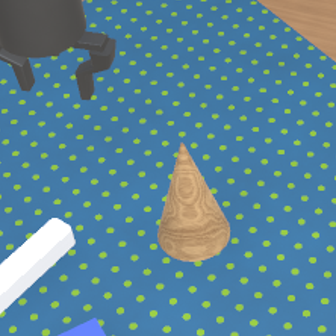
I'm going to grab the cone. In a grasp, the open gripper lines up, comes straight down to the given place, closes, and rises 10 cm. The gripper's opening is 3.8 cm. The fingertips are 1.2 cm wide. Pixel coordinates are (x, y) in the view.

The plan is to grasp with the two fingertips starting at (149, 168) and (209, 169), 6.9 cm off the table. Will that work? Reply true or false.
true
